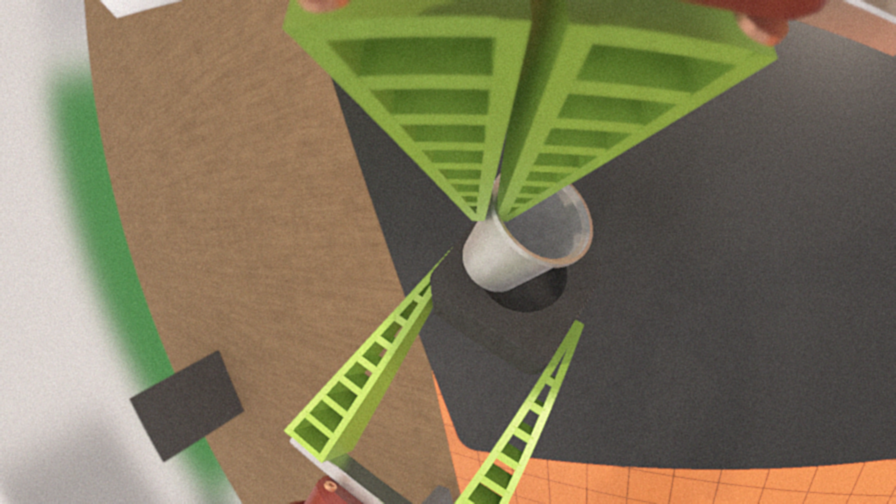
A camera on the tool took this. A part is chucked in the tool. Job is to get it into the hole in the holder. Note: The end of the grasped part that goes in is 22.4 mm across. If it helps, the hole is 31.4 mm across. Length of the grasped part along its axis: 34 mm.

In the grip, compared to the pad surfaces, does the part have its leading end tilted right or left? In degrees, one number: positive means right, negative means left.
-22
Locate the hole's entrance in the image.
[523, 271]
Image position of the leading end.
[493, 260]
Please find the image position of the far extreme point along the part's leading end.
[498, 234]
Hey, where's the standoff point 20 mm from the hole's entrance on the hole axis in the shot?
[531, 240]
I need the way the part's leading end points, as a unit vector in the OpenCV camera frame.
[-0.35, 0.43, 0.83]
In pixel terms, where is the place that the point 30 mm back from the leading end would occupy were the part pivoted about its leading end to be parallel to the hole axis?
[499, 206]
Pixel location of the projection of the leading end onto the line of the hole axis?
[525, 262]
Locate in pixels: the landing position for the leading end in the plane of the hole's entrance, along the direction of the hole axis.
[492, 269]
